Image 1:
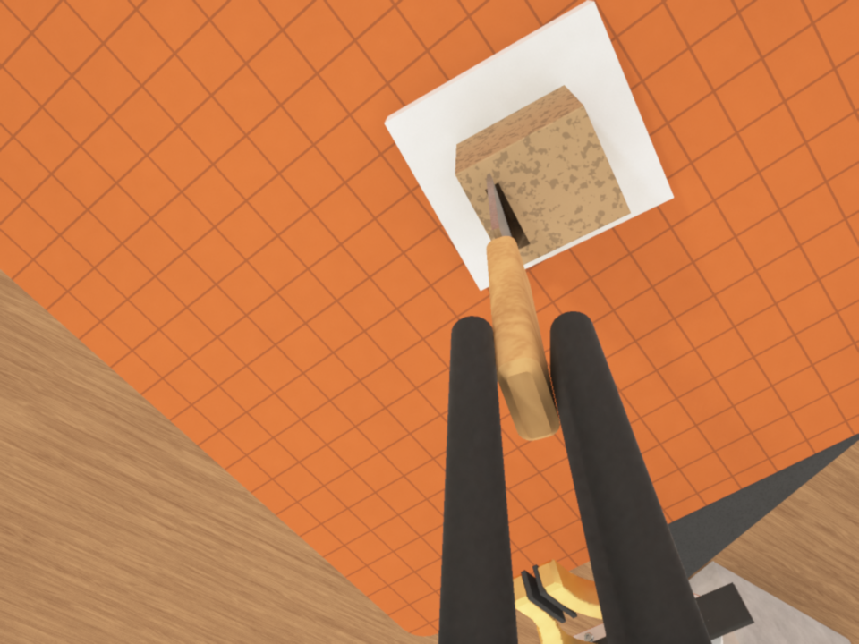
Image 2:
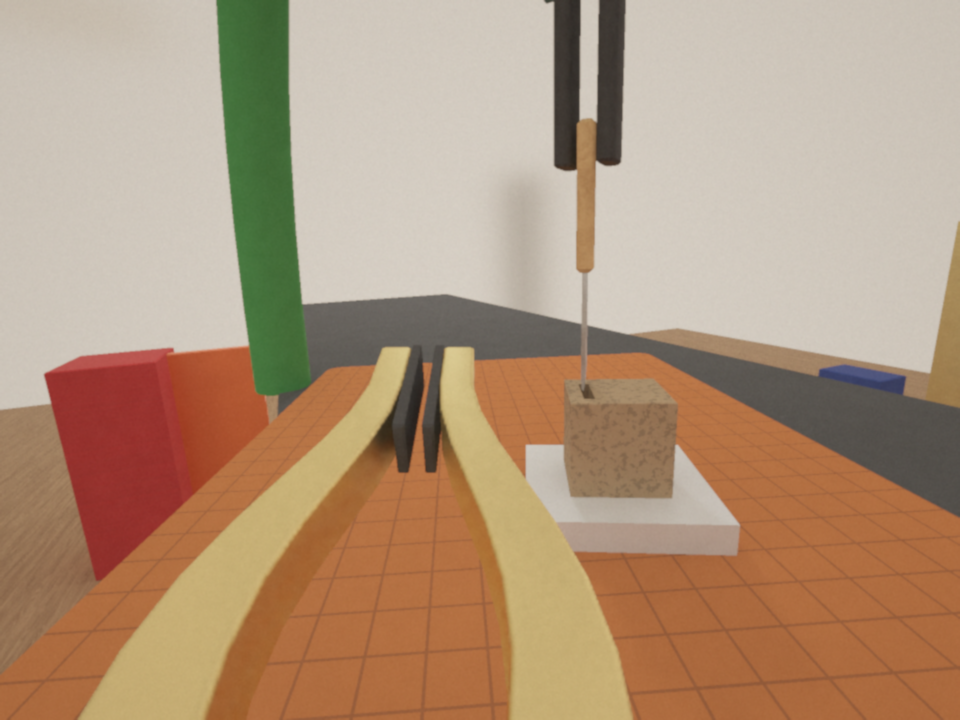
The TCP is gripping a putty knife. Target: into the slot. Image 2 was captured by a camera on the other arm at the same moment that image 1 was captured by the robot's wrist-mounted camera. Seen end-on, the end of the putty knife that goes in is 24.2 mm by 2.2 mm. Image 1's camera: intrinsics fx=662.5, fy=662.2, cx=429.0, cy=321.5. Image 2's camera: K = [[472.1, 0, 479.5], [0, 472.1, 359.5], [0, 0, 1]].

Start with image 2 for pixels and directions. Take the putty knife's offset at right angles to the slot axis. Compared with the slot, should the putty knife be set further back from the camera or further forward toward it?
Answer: Further forward

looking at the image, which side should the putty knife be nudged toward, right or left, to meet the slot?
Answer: right

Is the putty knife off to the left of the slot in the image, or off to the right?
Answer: It's off to the left.
